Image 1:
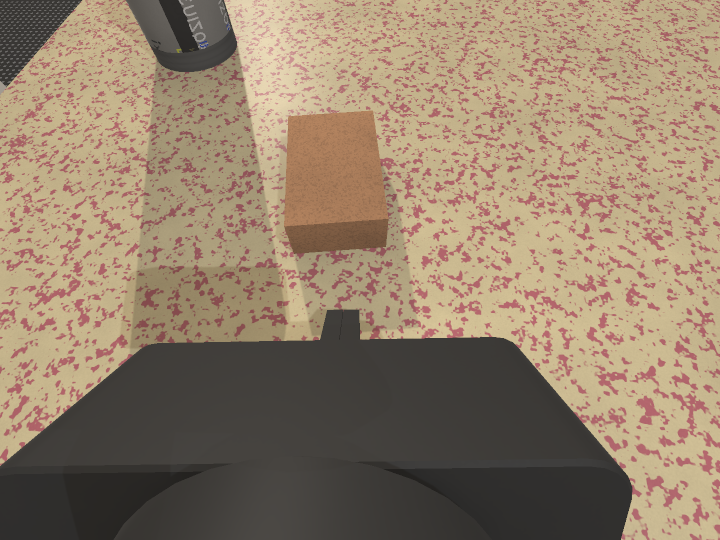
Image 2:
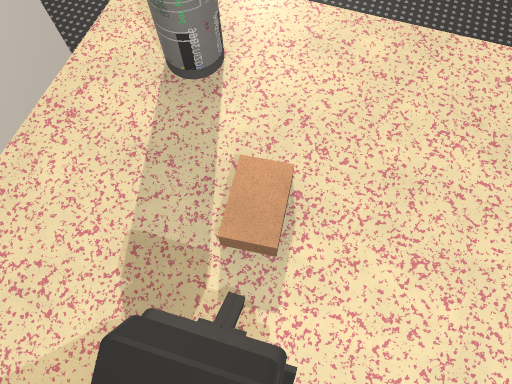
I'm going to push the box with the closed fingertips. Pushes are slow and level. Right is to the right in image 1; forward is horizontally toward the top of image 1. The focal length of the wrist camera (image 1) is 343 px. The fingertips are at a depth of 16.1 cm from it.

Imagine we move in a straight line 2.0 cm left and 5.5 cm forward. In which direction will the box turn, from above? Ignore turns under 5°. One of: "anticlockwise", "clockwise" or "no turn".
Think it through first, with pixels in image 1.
The push goes from (343, 318) to (310, 222).
In image 1, it goes mostly up.
The center of mass is at (335, 179).
The push's line passes left of the center of mass.
Pushing up, left of the center of mass, turns it clockwise.
Answer: clockwise
